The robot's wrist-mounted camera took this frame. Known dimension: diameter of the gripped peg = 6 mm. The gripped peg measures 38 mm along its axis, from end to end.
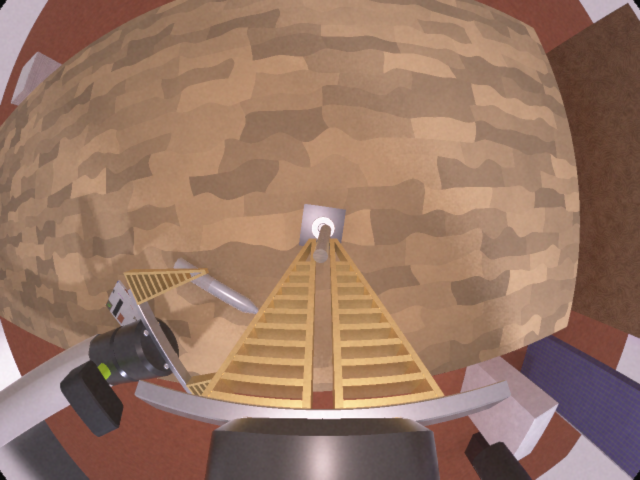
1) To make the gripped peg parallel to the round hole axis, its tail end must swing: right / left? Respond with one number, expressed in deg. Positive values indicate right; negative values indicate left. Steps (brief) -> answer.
Tip at (325, 229)
30 mm back along its center line: (321, 248)
If it were straight, that would be at (328, 232)
The difference has a component of 6.8 px left
At about 2.33 px/mm, that's 6.8 / 2.33 = 2.9 mm
Its tail end leans asin(2.9 / 30) = 6° that way, so its tip points right
Final answer: 6
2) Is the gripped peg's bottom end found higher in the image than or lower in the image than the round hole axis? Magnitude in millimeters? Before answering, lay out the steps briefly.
Tip at (325, 229), round hole at (323, 228)
Gap along the axis ≈ 52.2 mm
Pushed straight in, it lands at (323, 226)
Its miss has a component of 1.9 px up in the image
Scale that way ≈ 1.31 px/mm
Offset = 1.9 / 1.31 = 1.5 mm
Final answer: 1.5 mm higher
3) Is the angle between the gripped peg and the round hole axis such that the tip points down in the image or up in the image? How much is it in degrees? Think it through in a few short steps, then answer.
Tip at (325, 229)
30 mm back along its center line: (321, 248)
If it were straight, that would be at (328, 232)
The difference has a component of 16.2 px down in the image
At about 2.32 px/mm, that's 16.2 / 2.32 = 7.0 mm
Its tail end leans asin(7.0 / 30) = 13° that way, so its tip points up in the image
Final answer: 13 degrees up
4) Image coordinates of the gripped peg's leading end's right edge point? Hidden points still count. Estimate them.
(331, 229)
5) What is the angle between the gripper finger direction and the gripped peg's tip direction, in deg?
19
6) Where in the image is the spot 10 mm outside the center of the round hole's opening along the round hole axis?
(323, 229)
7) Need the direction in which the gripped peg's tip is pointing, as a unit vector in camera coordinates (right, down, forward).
[0.08, -0.32, 0.94]
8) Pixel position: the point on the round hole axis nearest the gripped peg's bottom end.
(325, 232)
